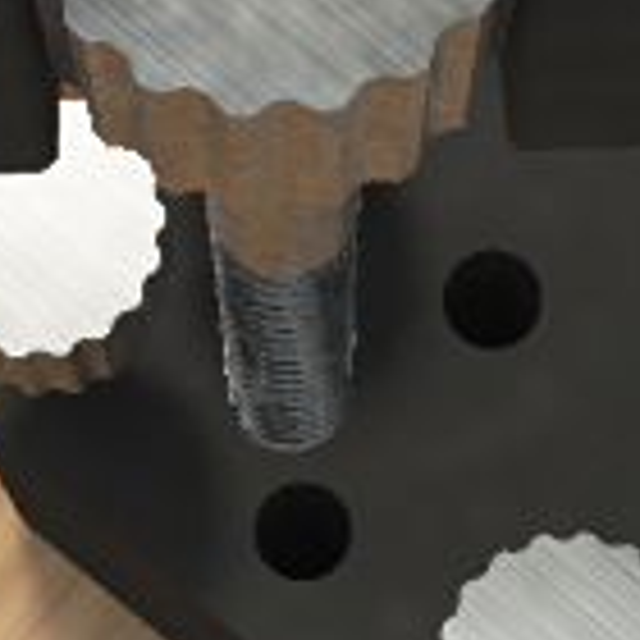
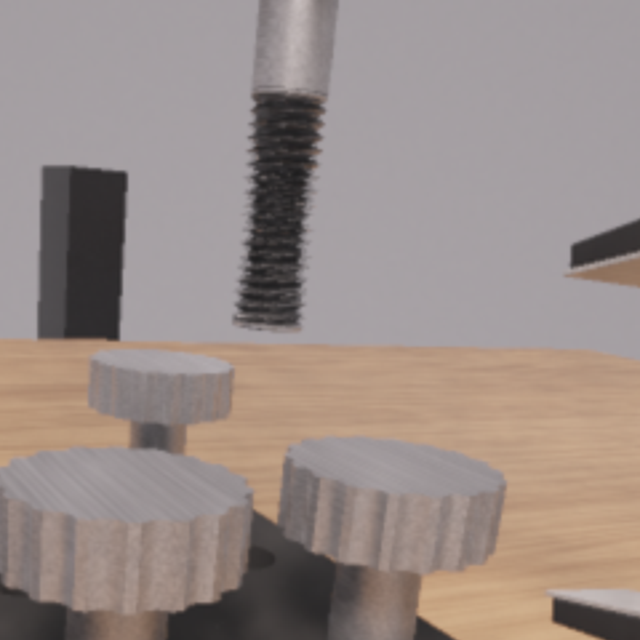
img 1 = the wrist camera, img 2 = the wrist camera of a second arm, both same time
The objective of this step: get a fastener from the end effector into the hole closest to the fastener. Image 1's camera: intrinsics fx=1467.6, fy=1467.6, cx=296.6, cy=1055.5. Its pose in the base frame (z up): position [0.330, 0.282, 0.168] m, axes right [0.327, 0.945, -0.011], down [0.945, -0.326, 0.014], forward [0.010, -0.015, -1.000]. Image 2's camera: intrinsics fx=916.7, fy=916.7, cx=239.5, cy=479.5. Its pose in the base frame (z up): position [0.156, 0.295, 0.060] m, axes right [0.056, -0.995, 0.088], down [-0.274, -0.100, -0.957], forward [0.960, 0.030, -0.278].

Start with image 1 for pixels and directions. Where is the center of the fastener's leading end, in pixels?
[290, 394]

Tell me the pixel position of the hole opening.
[302, 531]

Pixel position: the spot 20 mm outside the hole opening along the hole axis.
[301, 456]

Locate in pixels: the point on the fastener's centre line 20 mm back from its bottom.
[285, 270]

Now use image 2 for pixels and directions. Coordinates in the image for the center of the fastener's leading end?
[267, 327]

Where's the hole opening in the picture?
[239, 555]

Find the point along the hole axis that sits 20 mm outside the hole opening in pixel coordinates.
[252, 420]

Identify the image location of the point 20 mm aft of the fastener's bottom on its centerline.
[282, 170]

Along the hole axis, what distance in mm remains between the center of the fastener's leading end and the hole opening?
33.0 mm

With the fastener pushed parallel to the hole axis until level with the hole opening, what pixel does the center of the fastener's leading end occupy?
[245, 557]

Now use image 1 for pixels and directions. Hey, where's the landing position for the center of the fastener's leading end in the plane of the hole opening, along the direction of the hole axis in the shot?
[295, 531]

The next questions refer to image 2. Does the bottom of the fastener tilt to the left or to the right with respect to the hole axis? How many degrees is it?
0 degrees
